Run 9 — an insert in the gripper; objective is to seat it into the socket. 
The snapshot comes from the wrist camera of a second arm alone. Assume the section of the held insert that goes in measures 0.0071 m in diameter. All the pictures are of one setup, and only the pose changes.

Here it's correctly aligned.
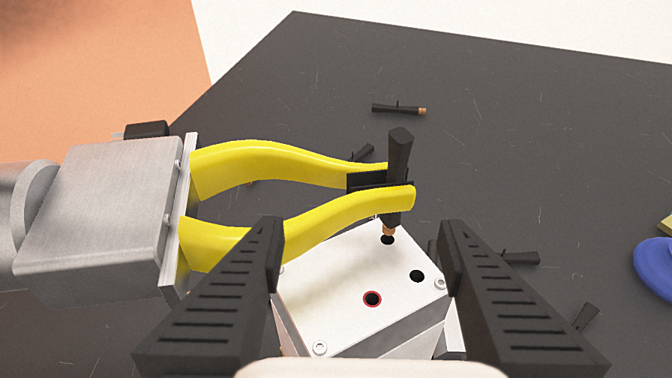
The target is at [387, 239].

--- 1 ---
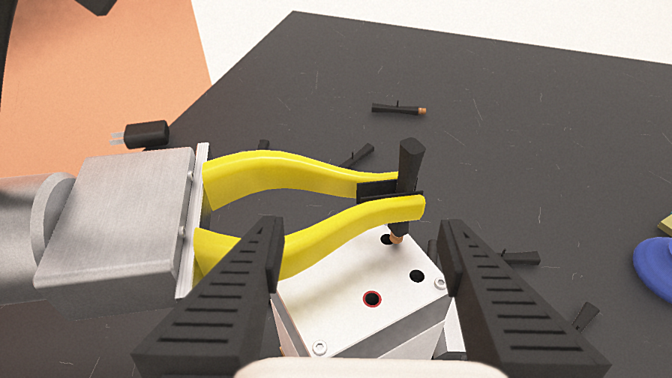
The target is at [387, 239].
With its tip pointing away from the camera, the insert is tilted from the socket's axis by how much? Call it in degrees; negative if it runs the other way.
-0.7

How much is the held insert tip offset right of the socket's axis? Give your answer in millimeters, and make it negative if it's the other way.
5

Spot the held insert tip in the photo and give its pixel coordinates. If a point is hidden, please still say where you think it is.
[396, 238]

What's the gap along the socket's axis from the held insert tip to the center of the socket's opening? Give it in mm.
2 mm

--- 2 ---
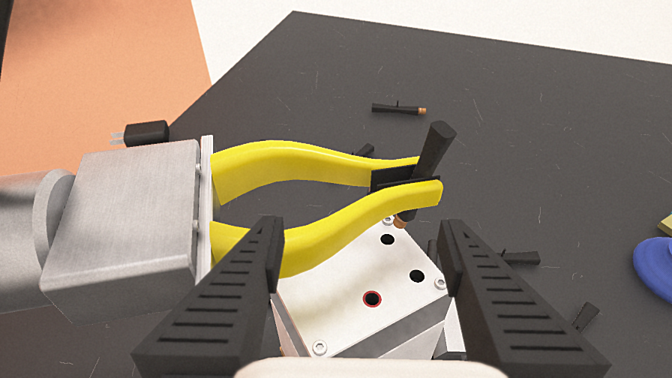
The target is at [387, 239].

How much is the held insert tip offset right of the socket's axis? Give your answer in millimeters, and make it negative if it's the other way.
5

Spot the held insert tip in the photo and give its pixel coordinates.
[399, 223]

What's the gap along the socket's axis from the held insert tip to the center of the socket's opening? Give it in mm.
12 mm

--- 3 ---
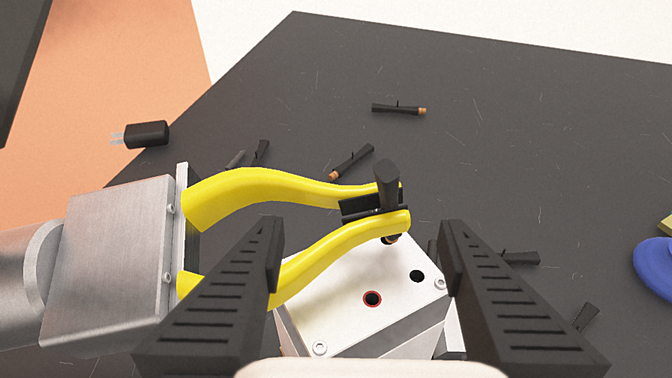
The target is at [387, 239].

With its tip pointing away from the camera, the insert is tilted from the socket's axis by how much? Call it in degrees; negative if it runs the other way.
15.0

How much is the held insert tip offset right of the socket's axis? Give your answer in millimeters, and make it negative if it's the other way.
2

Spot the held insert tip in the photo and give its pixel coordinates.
[391, 237]

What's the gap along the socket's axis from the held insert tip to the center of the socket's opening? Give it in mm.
7 mm

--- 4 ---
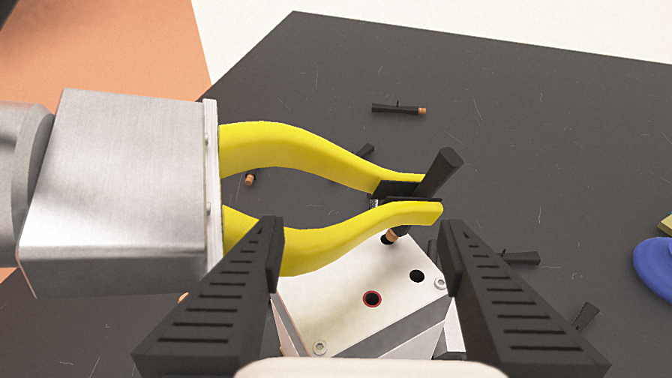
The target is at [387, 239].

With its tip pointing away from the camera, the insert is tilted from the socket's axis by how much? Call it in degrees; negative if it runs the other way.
0.4

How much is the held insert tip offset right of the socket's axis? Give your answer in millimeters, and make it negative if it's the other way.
2

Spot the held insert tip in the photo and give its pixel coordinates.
[391, 236]

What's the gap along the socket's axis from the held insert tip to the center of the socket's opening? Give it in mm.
3 mm

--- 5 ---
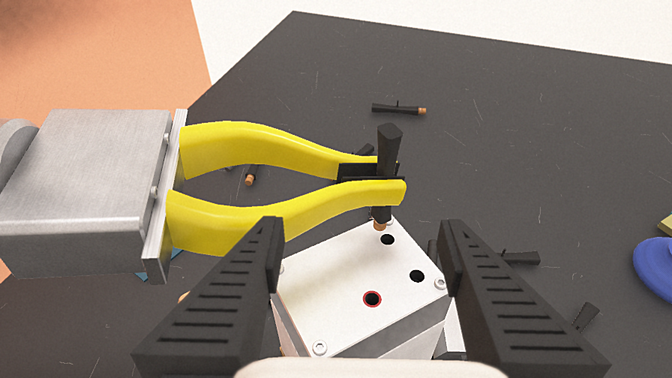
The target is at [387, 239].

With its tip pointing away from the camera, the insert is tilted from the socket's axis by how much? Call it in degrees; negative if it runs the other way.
0.0

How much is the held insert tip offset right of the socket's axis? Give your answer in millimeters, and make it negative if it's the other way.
-5

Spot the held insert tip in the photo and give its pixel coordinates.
[379, 226]

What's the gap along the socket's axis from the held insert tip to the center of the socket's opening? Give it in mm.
7 mm

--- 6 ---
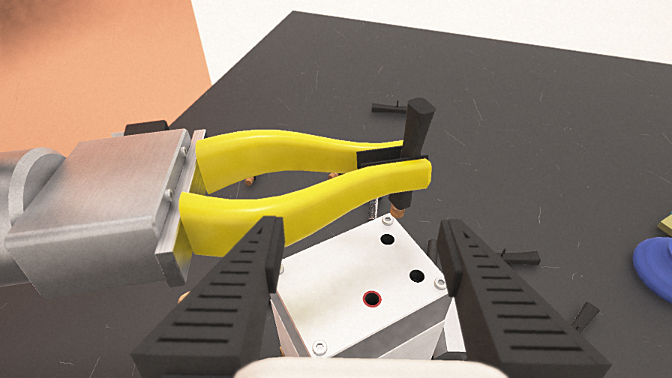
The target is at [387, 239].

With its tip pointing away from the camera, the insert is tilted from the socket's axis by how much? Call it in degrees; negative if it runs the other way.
-1.1

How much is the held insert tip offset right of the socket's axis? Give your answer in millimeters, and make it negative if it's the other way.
3

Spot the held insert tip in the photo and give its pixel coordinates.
[396, 213]

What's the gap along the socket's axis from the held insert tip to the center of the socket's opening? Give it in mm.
22 mm

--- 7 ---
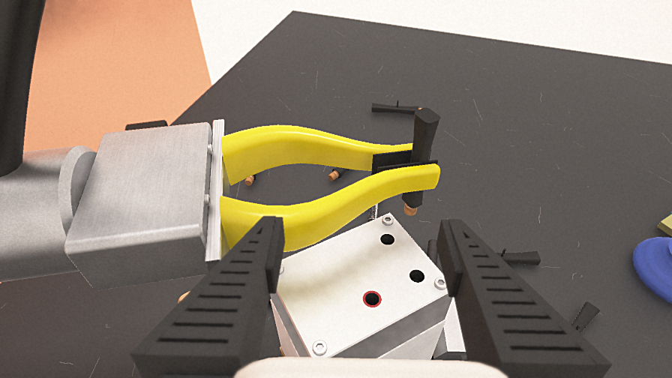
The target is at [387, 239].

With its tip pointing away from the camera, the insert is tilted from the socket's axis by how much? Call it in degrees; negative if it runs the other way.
0.0

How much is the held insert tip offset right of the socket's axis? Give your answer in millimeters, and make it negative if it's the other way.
10

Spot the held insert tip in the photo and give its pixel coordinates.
[410, 211]

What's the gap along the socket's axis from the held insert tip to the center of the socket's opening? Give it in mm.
8 mm
